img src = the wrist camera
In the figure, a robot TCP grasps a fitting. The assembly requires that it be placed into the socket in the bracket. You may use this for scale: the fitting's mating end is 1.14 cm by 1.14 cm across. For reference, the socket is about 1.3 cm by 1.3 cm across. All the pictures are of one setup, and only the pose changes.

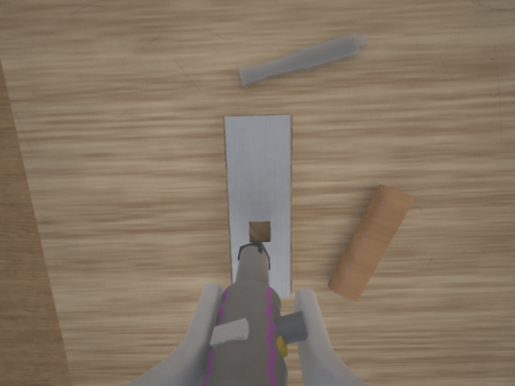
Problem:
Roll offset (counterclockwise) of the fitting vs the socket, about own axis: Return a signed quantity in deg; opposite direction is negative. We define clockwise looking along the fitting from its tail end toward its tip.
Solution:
23

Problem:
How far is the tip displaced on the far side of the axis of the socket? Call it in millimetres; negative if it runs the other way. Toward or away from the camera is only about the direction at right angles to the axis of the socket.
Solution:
3.2

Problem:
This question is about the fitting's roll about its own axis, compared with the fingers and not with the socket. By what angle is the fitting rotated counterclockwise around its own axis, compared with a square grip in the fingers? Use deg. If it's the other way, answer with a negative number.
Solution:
26

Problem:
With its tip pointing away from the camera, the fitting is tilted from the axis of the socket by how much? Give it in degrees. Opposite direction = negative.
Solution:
-11

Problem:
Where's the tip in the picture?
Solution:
(255, 250)

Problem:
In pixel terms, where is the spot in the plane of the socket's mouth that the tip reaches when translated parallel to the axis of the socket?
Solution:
(255, 236)

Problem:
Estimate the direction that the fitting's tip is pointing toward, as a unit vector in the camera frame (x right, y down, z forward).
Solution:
[0.04, -0.32, 0.95]

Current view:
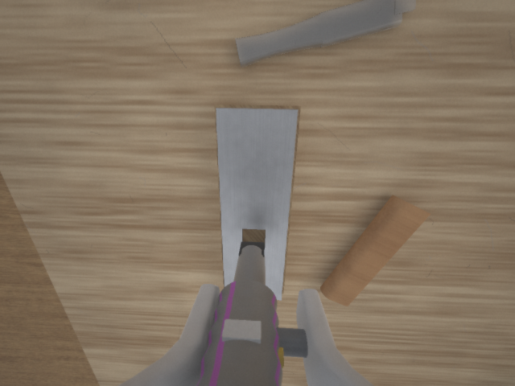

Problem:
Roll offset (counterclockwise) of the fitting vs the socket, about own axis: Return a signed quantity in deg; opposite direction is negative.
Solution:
0

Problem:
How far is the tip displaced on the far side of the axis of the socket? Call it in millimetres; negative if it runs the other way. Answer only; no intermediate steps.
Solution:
0.0

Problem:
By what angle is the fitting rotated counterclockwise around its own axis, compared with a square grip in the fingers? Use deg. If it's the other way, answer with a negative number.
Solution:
0

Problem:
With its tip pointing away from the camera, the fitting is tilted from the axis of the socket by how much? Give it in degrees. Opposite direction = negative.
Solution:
0

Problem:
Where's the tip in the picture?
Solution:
(252, 250)

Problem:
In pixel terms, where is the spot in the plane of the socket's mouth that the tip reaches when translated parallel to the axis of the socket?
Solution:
(253, 239)

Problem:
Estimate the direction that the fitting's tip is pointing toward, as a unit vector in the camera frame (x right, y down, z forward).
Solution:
[0.04, -0.32, 0.95]

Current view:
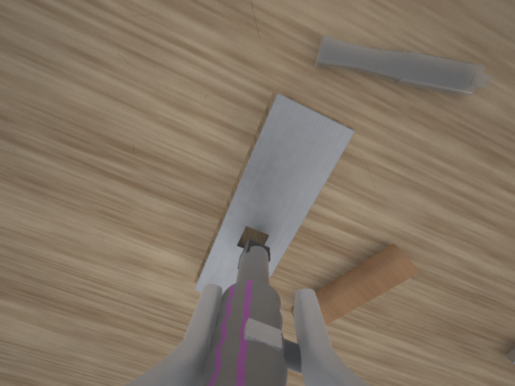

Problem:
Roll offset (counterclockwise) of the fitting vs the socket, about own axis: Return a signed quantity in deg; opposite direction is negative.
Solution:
-2

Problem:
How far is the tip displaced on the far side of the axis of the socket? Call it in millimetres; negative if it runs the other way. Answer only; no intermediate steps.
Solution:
3.7

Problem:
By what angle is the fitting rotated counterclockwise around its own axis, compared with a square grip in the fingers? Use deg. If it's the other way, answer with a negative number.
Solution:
-24

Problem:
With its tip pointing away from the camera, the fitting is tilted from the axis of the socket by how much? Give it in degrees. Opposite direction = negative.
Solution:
-1

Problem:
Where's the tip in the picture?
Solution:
(254, 250)

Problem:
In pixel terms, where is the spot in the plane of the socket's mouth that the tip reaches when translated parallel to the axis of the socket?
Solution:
(255, 246)

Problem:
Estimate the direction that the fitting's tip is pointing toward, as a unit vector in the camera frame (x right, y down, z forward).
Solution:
[0.04, -0.32, 0.95]

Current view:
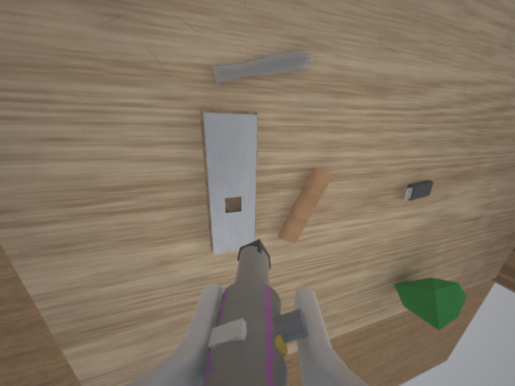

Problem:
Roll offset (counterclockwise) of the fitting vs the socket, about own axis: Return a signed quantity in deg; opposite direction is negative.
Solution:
29

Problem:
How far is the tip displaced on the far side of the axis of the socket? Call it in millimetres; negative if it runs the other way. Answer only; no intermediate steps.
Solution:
0.9

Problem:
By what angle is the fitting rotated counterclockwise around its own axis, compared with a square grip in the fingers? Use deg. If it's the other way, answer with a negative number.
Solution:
29

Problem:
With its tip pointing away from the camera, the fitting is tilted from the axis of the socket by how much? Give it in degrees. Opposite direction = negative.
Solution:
7

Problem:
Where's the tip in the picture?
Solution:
(255, 250)

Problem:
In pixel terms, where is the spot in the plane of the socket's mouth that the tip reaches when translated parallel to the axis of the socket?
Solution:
(235, 205)

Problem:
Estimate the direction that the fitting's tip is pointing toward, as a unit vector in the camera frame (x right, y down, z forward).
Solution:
[0.04, -0.32, 0.95]

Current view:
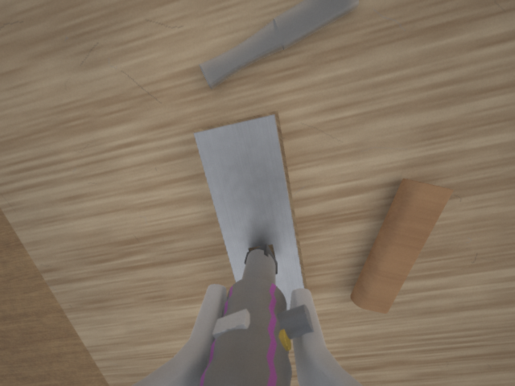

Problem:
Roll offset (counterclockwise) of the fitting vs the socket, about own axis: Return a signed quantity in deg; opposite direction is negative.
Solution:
17

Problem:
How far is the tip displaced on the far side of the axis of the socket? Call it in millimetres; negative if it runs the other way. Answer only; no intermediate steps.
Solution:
-1.7

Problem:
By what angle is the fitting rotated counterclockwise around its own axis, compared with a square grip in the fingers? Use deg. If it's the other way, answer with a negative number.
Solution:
30

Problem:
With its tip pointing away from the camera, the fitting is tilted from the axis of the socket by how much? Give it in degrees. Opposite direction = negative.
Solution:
2

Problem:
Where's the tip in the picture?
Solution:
(262, 255)

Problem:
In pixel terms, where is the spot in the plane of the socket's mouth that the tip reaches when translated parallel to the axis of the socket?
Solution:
(262, 254)

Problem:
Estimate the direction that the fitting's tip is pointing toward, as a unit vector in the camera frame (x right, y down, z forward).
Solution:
[0.10, -0.22, 0.97]
